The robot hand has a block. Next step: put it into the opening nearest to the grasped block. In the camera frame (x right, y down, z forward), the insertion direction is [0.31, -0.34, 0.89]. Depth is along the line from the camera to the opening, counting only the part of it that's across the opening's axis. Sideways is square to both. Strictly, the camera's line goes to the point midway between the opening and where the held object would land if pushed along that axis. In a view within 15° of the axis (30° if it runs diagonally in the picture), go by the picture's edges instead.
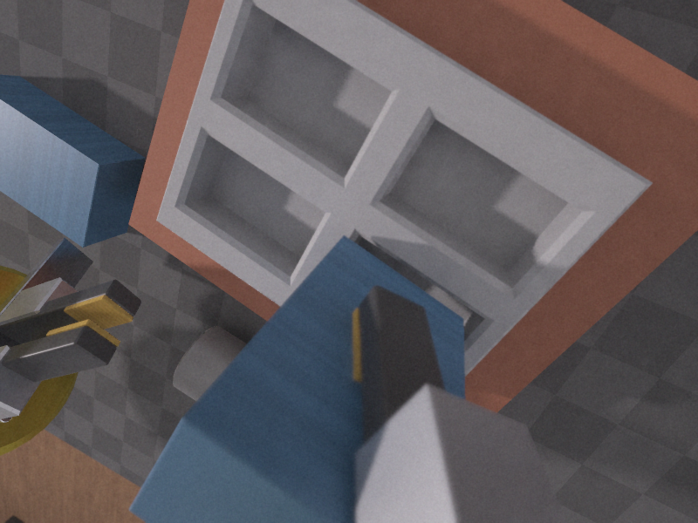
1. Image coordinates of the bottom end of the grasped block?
(381, 305)
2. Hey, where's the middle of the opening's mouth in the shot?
(396, 310)
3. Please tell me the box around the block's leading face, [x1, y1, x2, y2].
[305, 234, 463, 369]
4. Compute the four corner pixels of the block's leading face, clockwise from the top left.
(344, 234), (463, 318), (414, 369), (305, 293)
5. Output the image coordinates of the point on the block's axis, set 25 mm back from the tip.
(364, 347)
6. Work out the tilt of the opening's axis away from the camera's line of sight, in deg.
29.4
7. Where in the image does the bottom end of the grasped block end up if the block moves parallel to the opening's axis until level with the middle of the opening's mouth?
(382, 301)
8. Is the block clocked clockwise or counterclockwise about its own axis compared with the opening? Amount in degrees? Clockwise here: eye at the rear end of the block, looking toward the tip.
2.7° clockwise
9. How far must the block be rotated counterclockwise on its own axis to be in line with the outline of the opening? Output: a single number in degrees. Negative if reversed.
2.7
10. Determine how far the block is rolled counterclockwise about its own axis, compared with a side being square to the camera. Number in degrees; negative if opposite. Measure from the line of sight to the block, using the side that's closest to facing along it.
-15.0
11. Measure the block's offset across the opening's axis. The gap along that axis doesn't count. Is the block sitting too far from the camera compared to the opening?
No
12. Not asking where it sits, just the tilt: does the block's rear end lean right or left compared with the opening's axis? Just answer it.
Right
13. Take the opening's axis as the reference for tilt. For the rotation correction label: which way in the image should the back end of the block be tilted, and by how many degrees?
Left, 3.3°
